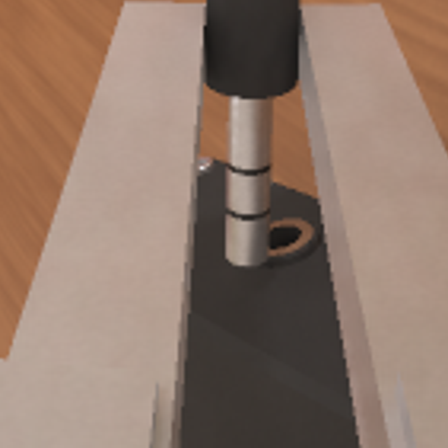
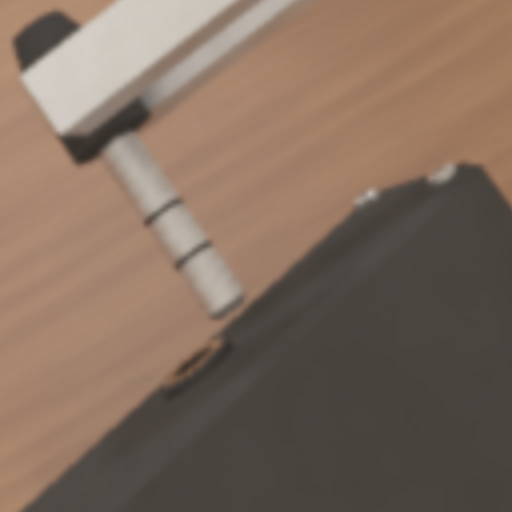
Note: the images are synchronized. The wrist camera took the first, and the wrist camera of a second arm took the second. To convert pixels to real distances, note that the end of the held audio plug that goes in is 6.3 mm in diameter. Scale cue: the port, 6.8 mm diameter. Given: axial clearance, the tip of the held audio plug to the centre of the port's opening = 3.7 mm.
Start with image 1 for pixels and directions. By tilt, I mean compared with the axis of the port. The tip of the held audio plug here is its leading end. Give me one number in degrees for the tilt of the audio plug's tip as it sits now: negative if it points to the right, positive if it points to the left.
+15°
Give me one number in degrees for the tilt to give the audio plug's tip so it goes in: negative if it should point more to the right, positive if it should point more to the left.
-15°
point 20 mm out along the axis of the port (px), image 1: [250, 132]
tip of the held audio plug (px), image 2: [231, 311]
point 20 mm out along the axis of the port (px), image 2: [109, 252]
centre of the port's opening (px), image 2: [192, 361]
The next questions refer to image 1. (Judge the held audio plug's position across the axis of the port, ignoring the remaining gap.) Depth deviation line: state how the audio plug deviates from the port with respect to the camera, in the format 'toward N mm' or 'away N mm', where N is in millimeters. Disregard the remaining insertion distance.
toward 10 mm
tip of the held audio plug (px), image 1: [246, 260]
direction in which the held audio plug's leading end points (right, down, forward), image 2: [0.58, 0.79, -0.18]
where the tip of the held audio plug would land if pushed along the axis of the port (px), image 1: [253, 279]
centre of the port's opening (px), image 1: [281, 237]
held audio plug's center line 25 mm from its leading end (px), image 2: [133, 167]
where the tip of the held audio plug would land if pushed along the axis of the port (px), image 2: [247, 331]
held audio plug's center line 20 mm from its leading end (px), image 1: [249, 144]
